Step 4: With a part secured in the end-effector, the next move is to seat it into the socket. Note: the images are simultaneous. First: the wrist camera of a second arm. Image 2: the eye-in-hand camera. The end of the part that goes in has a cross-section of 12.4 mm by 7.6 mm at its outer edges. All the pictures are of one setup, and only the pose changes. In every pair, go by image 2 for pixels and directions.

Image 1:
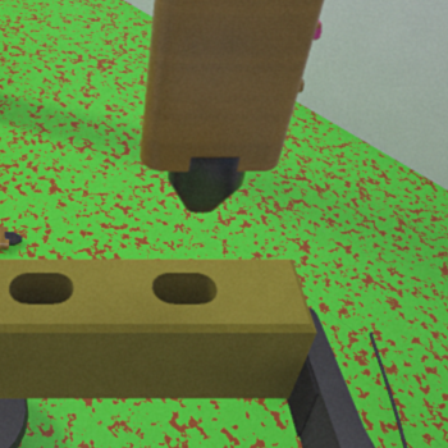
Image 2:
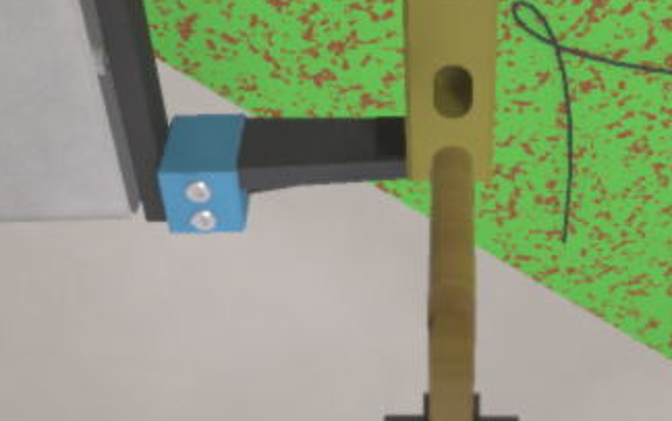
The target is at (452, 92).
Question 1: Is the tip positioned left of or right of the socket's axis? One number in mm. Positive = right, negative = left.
0

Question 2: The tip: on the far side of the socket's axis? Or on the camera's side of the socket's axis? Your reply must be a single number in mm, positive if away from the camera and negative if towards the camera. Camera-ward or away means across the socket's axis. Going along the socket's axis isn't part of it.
0

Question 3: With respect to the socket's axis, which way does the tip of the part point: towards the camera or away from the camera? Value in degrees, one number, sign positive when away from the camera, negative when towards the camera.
0

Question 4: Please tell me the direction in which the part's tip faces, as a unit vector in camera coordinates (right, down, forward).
[0.02, -0.64, 0.77]

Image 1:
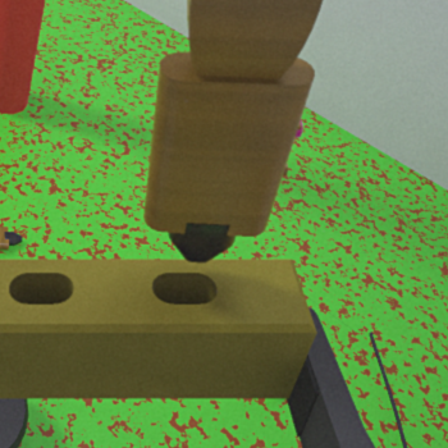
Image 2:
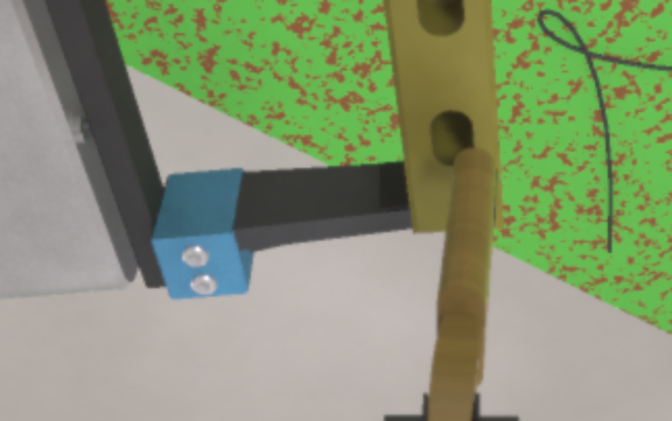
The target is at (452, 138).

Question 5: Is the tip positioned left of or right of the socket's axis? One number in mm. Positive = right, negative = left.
+5

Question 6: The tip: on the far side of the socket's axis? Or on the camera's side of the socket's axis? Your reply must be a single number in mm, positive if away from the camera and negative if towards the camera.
+2

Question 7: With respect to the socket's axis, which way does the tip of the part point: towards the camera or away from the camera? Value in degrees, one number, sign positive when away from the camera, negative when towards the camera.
0

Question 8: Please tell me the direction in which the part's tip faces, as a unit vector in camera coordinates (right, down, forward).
[0.09, -0.63, 0.77]

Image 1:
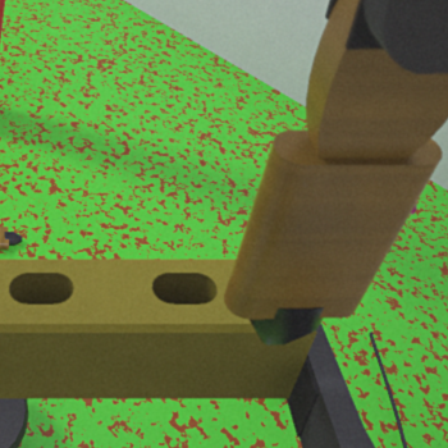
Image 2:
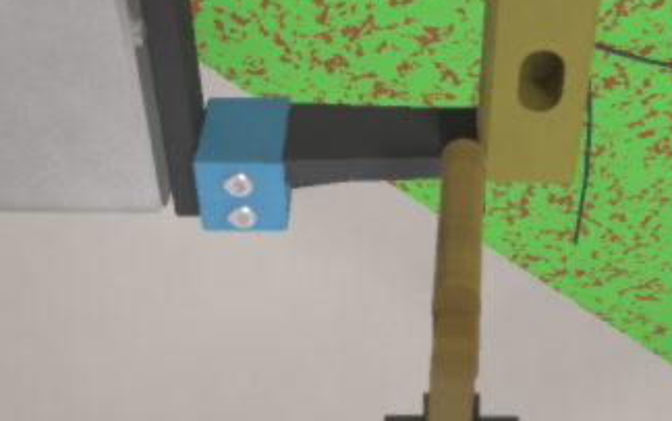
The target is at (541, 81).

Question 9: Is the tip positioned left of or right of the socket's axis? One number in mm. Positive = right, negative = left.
-14

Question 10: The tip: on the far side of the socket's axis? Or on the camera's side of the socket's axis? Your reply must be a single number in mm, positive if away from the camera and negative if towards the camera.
+13

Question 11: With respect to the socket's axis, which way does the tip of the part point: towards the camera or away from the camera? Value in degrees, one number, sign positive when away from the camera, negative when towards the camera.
-1

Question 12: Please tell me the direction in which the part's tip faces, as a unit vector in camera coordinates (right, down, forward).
[0.06, -0.66, 0.75]

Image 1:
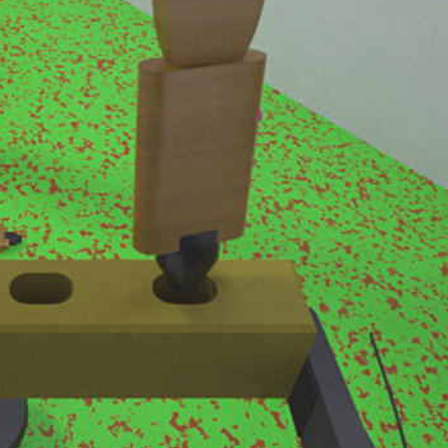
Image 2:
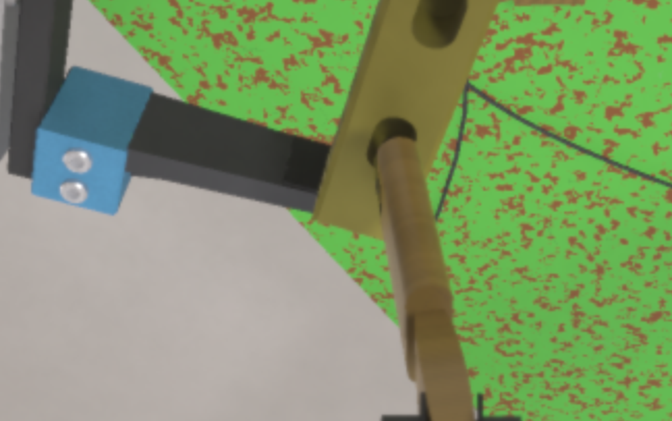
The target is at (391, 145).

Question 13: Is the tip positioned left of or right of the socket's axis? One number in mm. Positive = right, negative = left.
0

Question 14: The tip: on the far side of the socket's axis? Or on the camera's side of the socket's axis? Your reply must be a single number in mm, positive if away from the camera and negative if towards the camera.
0

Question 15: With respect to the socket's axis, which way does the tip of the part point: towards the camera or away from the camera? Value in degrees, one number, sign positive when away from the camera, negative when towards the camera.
-1

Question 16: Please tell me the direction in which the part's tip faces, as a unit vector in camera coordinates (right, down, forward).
[-0.15, -0.67, 0.73]

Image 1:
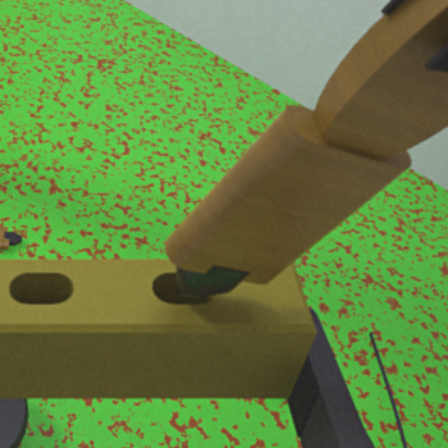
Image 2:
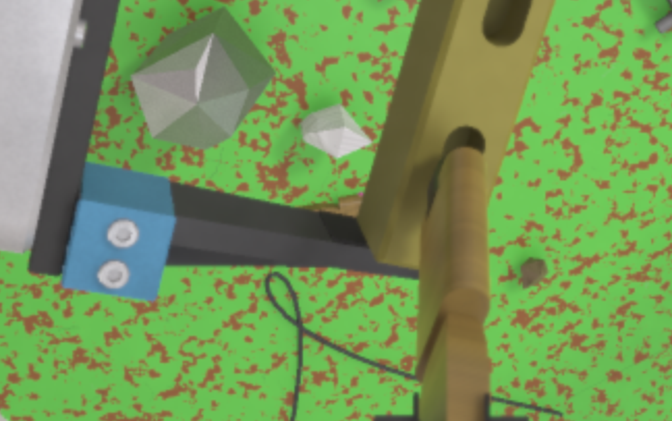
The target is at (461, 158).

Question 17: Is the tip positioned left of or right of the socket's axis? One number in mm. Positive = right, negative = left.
-2

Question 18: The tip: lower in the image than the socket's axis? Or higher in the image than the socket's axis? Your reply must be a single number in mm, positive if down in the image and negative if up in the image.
-1

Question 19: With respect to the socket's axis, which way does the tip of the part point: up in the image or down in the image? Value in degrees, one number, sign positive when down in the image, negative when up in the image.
-19

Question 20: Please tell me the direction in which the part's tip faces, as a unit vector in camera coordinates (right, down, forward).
[0.02, -0.64, 0.77]

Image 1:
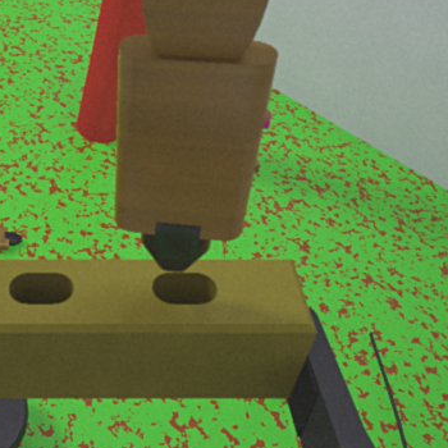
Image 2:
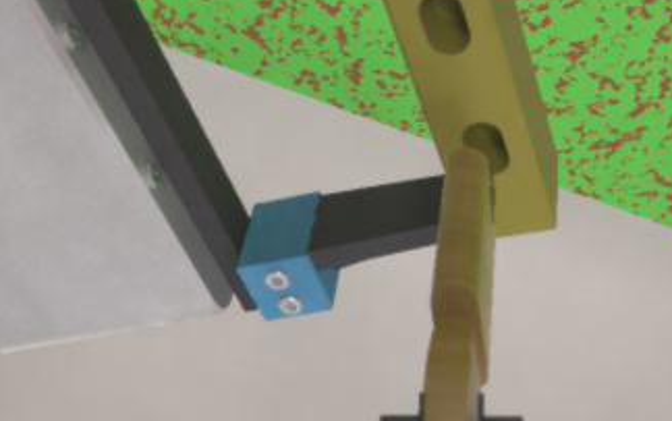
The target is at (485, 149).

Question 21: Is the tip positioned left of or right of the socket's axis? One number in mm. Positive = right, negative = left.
-2

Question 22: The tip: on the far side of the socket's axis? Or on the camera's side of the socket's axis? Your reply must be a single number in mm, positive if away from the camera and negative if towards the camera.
-3

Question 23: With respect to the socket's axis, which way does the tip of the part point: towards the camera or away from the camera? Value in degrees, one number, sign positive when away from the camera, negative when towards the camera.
+2

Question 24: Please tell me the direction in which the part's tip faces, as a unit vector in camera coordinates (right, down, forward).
[0.08, -0.63, 0.77]
